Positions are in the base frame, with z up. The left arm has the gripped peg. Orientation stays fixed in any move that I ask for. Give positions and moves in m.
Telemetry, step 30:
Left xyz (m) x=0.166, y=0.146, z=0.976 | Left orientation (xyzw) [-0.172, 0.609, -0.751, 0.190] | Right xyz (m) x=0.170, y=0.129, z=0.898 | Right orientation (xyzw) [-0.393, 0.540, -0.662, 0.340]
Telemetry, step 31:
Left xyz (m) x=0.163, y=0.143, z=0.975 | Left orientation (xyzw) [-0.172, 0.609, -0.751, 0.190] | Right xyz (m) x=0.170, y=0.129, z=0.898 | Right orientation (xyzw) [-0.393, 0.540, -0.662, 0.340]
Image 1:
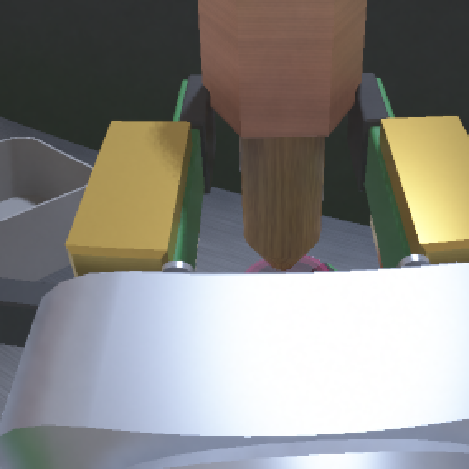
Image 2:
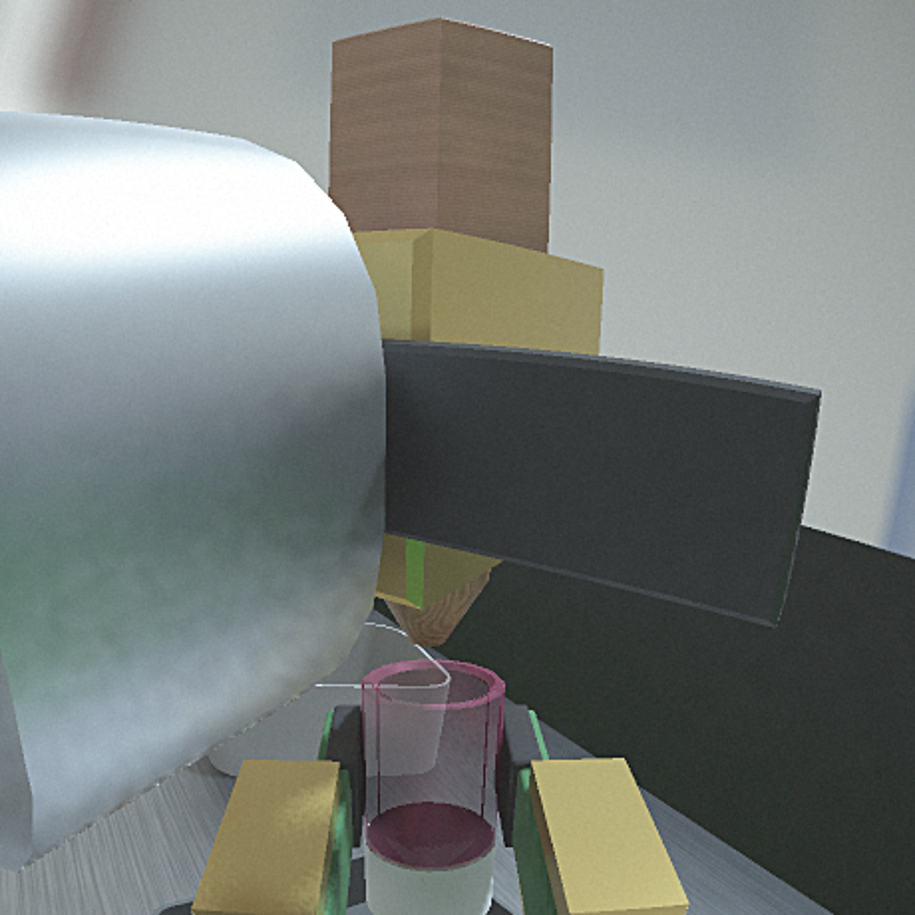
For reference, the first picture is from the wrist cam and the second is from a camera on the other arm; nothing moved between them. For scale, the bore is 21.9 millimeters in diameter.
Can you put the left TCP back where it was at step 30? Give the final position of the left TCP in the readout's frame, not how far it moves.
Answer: x=0.166, y=0.146, z=0.976
